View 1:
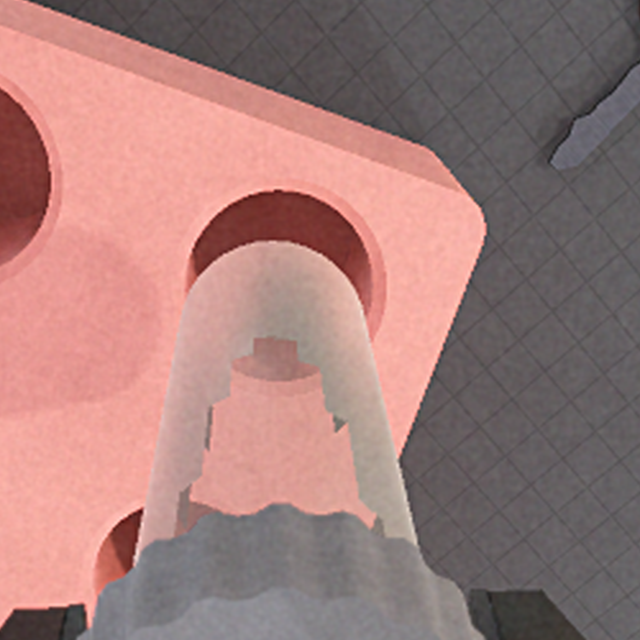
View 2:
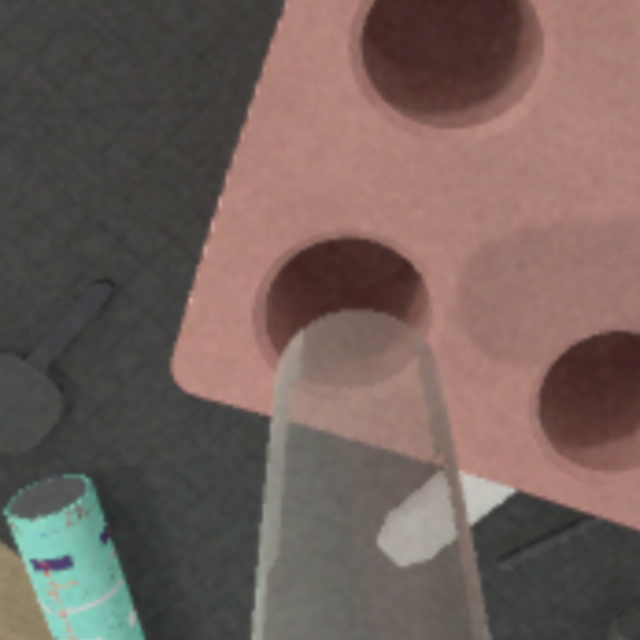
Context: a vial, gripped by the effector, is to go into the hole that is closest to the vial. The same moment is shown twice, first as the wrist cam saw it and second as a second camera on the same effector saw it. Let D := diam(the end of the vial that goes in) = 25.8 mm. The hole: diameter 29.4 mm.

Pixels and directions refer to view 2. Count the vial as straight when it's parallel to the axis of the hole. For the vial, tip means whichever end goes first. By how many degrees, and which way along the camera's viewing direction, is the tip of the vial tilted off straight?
2° away from the camera
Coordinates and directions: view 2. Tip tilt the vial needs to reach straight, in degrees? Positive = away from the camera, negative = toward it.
-2°
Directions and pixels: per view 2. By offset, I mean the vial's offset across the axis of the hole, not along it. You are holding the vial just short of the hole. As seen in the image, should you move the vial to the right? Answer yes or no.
No
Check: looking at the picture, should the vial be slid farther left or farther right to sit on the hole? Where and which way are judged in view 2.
Farther left
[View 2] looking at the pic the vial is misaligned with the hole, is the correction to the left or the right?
to the left
